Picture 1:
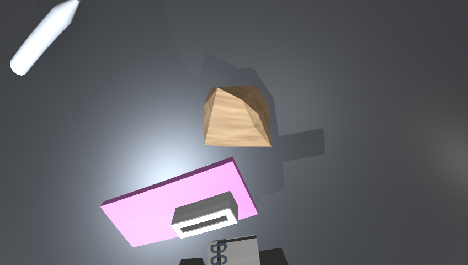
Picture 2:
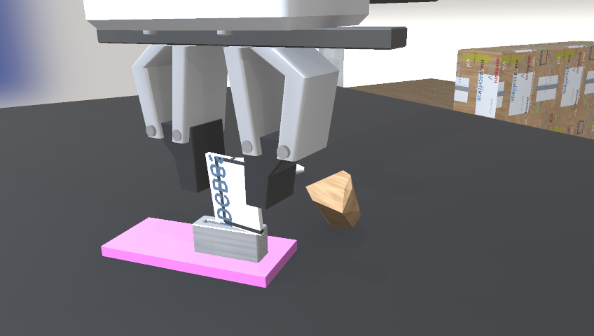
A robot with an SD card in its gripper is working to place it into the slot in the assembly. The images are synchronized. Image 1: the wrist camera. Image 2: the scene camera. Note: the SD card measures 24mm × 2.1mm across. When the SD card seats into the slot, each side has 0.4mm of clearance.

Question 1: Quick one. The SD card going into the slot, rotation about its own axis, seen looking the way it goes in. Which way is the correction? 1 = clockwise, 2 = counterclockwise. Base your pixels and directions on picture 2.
2

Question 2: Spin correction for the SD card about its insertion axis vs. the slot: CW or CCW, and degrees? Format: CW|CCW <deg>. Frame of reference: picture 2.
CCW 12

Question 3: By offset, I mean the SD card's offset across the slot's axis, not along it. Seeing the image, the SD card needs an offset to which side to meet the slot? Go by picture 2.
The left

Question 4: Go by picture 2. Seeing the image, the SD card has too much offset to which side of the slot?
The right

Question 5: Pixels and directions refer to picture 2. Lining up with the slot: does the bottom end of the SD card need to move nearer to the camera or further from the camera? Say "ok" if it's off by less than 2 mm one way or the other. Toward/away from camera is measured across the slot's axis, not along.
further

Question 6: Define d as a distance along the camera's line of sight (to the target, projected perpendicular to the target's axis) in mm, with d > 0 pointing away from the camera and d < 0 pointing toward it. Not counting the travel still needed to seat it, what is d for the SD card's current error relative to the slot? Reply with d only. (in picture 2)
-14.3

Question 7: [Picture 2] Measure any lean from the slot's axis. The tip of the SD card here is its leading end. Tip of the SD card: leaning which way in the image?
Right

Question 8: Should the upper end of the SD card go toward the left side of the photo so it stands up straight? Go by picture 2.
No

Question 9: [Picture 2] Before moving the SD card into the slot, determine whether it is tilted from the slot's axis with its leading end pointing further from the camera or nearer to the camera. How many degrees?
further, 7°

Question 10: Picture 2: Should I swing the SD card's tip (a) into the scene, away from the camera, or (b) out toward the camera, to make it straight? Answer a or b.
b
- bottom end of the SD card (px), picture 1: (231, 239)
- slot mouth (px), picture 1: (203, 224)
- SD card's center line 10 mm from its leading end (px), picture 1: (232, 255)
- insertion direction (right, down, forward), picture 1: [0.00, -0.39, 0.92]
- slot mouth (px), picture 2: (229, 224)
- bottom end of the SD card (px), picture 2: (239, 227)
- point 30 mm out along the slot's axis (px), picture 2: (224, 159)
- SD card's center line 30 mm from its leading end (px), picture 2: (230, 162)
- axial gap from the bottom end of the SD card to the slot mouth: 4.3 mm
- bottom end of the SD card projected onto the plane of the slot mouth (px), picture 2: (239, 237)
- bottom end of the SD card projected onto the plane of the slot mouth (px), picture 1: (231, 232)

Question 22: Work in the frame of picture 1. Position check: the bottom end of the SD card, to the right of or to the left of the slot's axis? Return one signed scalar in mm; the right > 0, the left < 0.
14.3
